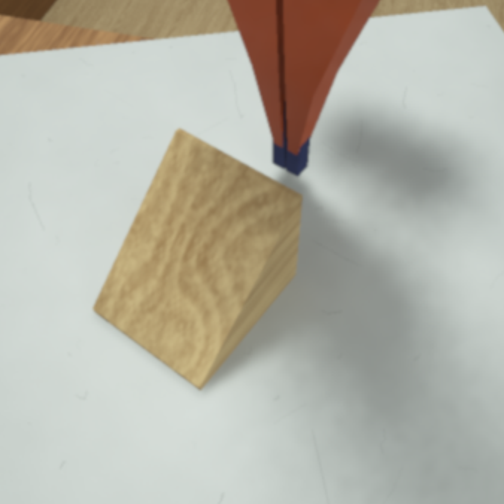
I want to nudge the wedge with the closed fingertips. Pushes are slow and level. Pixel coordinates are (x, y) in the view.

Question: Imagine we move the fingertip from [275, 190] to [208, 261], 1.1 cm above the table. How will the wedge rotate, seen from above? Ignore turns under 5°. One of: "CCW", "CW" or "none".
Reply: none
